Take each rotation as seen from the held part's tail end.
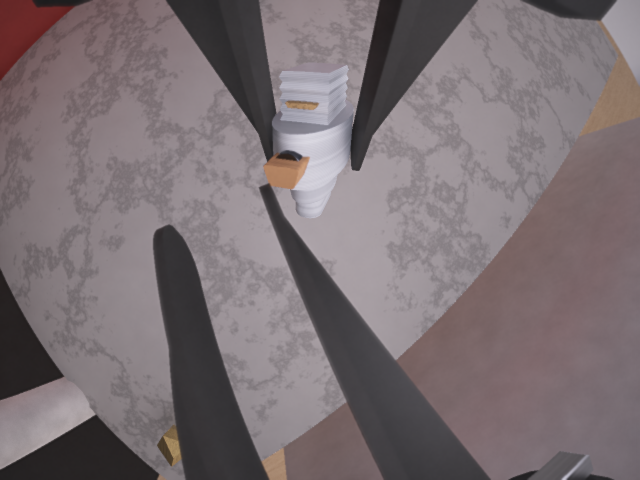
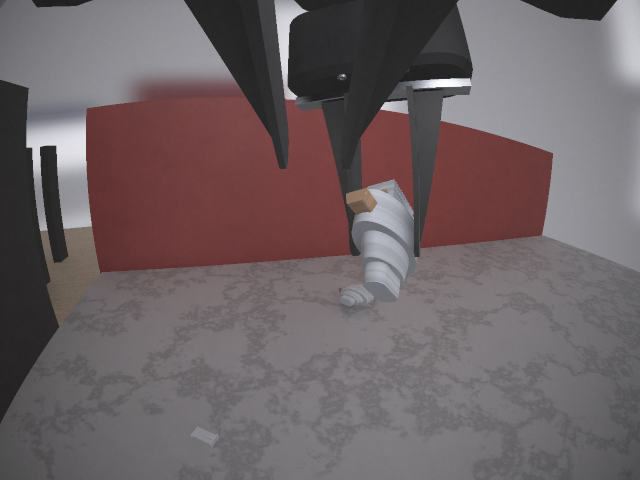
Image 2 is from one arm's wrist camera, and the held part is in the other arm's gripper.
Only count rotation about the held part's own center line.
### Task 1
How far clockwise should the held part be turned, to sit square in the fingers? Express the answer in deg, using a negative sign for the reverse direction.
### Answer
-17

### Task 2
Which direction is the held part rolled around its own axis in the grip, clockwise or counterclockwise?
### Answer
Clockwise
